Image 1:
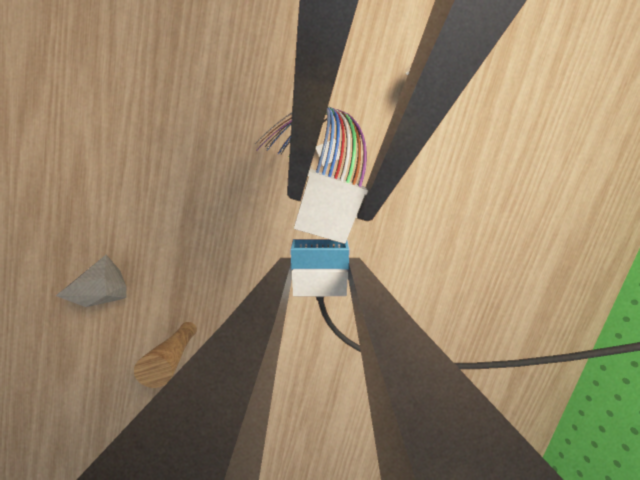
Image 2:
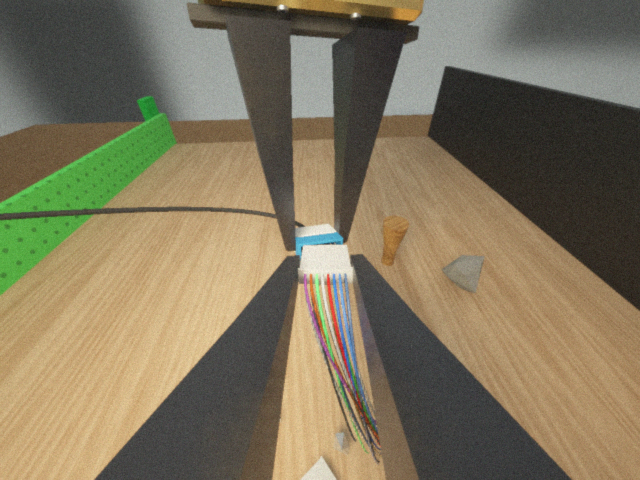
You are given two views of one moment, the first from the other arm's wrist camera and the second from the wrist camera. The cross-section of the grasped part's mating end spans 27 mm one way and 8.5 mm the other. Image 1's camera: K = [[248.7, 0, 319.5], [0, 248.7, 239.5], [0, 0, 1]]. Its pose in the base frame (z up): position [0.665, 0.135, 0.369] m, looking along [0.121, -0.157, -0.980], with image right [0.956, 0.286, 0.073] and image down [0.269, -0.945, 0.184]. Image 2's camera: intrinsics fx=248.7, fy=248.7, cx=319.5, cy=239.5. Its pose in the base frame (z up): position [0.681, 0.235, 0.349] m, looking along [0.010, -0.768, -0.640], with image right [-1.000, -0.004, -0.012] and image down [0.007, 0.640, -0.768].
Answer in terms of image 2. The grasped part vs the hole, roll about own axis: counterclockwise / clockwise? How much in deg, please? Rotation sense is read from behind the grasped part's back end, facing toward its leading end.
0 degrees
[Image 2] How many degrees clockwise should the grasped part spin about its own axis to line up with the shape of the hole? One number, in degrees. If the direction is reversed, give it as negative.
0
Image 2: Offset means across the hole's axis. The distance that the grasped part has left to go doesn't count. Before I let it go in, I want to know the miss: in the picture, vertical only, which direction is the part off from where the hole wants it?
Up
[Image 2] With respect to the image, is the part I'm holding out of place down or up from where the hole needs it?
up
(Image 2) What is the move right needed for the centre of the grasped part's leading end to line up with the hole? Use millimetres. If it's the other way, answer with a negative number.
-0.1
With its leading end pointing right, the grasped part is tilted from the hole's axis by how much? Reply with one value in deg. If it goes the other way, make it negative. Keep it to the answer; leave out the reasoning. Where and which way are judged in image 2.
+18
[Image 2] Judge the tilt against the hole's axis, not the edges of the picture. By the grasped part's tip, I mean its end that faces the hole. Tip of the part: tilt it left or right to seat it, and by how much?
Left by 18°
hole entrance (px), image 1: (320,243)
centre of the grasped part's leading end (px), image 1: (319,233)
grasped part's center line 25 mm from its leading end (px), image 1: (335,187)
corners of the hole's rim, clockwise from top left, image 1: (295,240), (344,240), (346,247), (293,247)
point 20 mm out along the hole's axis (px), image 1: (320,208)
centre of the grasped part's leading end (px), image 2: (325,250)
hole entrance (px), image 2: (321,249)
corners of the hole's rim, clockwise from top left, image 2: (300,246), (341,240), (340,252), (301,259)
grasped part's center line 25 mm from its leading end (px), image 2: (325,272)
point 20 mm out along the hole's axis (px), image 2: (331,263)
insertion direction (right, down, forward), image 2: [-0.29, -0.37, 0.88]
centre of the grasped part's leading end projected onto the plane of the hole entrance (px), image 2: (321,246)
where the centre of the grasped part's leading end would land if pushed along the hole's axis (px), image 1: (319,246)
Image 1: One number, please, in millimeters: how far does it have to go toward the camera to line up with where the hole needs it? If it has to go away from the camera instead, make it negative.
-2.6 mm
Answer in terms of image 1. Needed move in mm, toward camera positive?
-2.6 mm
